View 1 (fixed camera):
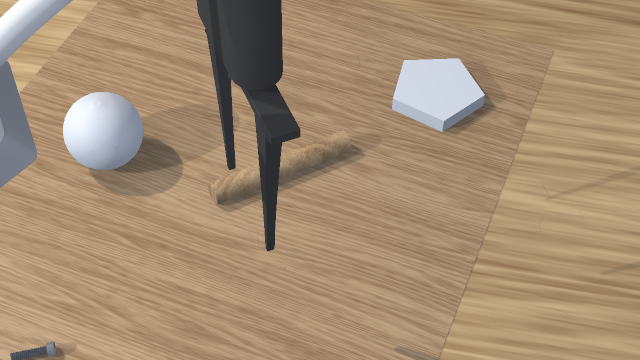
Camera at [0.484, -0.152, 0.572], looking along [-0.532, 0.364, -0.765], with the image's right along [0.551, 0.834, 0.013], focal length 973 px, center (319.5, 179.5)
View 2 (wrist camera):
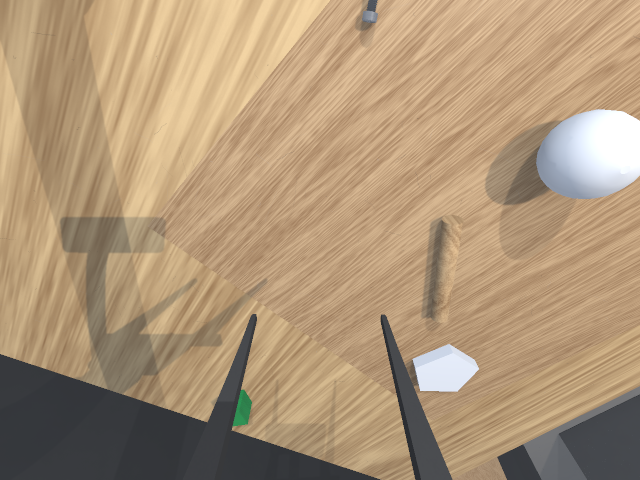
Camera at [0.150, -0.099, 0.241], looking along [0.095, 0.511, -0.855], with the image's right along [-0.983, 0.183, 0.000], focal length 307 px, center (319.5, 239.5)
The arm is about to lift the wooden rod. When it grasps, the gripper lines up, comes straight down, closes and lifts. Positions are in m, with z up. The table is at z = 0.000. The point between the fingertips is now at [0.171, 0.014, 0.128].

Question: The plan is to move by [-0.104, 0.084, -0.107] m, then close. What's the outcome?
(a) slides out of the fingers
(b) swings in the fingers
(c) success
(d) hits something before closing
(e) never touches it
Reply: e

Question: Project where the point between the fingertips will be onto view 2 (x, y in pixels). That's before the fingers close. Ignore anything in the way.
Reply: [448, 281]

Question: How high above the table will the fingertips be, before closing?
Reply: 0.022 m
